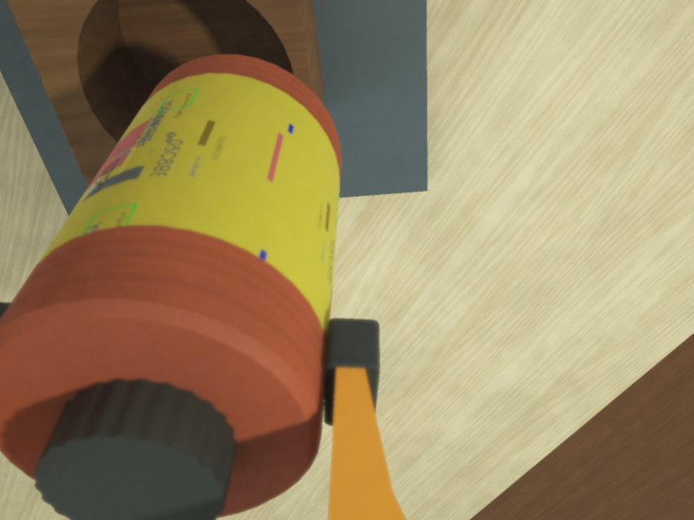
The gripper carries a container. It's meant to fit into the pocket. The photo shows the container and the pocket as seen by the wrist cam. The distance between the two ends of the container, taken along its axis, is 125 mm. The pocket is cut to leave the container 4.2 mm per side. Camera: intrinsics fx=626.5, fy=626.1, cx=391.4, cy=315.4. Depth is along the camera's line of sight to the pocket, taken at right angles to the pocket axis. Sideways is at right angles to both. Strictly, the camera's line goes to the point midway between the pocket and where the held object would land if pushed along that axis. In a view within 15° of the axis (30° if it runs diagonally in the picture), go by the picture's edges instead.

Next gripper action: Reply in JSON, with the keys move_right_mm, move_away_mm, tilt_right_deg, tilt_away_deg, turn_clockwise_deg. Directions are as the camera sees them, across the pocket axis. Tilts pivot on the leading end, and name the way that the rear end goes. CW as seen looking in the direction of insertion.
{"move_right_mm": -21.6, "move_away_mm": -1.4, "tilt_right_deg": 3, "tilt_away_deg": 0, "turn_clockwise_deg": 0}
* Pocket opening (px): [190, 87]
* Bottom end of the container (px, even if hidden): [244, 151]
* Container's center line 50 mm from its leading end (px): [214, 240]
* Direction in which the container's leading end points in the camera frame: [-0.03, -0.66, 0.75]
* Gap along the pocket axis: 26.4 mm
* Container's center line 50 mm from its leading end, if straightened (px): [224, 245]
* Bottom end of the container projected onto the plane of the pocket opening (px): [251, 115]
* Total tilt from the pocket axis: 3 deg
